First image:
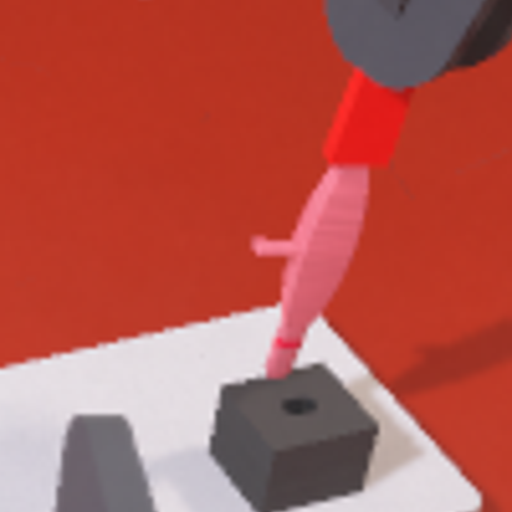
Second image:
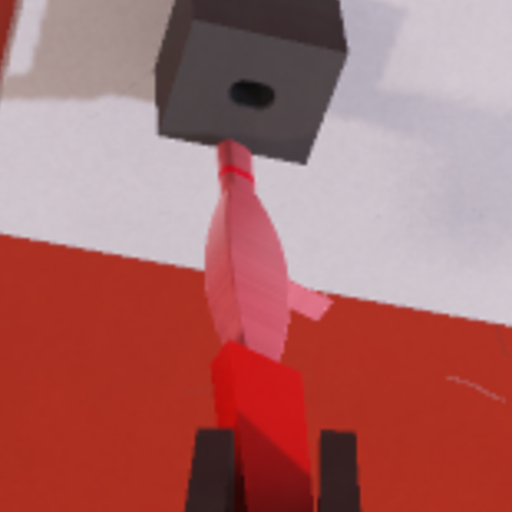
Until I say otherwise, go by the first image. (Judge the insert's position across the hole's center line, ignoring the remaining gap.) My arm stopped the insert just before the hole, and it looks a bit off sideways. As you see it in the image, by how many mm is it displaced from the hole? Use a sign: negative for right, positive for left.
+3.6 mm

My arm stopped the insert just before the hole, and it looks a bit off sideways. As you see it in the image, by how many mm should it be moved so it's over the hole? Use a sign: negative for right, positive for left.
-3.6 mm

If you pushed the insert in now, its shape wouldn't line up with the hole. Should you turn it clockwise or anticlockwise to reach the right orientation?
Turn it anticlockwise.

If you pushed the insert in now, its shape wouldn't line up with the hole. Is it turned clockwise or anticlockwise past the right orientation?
It's turned clockwise past it.

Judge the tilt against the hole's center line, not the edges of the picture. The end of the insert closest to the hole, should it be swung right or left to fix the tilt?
It should be swung right.

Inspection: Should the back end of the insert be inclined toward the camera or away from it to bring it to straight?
The back end should be inclined 4° away from the camera.

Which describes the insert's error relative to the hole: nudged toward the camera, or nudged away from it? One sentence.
It's nudged away from the camera.

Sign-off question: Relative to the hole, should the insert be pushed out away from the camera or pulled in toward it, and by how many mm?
In toward the camera, 4.7 mm

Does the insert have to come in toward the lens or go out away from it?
in
